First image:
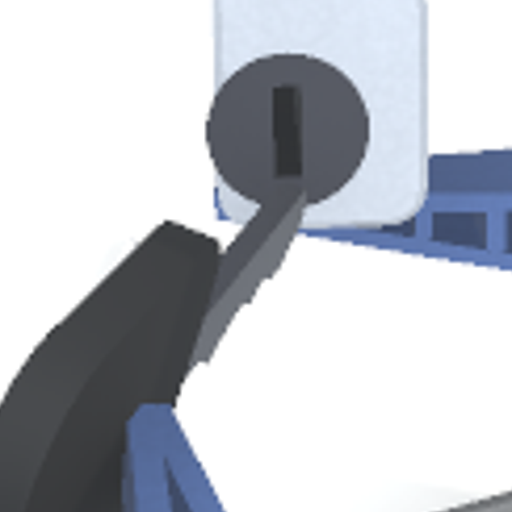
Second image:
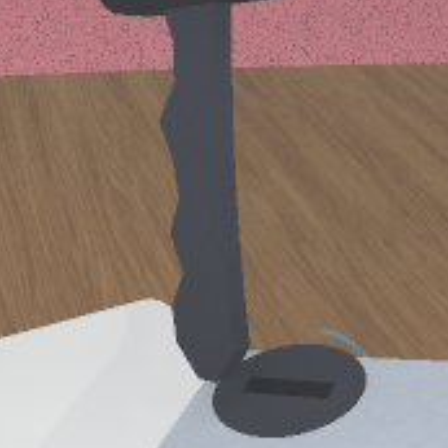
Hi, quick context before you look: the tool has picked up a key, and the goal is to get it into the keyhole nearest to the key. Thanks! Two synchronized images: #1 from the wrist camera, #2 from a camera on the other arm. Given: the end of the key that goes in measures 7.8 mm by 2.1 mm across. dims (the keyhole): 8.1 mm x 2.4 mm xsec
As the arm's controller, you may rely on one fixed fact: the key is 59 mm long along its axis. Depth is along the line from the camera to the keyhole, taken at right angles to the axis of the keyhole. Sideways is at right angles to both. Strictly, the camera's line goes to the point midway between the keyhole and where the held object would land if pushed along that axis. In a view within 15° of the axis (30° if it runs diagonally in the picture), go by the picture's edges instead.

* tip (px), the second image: (215, 377)
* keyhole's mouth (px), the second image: (288, 387)
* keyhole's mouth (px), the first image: (287, 132)
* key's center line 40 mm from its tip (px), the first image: (110, 439)
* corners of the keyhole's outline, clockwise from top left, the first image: (272, 86), (300, 85), (302, 177), (274, 178)
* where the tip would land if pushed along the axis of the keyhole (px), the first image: (291, 210)
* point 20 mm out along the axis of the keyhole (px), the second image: (241, 166)
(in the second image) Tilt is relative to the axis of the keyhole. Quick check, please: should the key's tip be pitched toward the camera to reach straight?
No
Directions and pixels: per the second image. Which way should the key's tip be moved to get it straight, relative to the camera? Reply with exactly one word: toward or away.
away
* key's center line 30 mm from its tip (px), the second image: (192, 25)
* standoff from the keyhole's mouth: 0.6 mm
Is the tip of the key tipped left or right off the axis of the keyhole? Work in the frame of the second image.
left
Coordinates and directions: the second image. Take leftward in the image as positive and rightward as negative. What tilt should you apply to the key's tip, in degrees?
-7.9°
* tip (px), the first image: (291, 212)
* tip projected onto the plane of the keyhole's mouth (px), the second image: (217, 383)
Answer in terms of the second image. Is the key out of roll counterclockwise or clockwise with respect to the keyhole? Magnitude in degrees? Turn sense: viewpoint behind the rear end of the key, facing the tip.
clockwise, 17.7°
